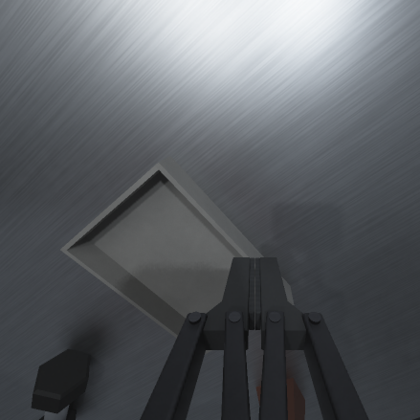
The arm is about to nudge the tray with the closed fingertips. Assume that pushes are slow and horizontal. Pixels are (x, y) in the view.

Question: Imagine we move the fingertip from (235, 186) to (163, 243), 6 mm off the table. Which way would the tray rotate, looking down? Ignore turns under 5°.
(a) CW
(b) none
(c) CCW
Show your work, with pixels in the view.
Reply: In the view, it goes mostly left.
The center of mass is at (189, 265).
The push's line passes above the center of mass.
Pushing left, above the center of mass, turns it counterclockwise.
Answer: c
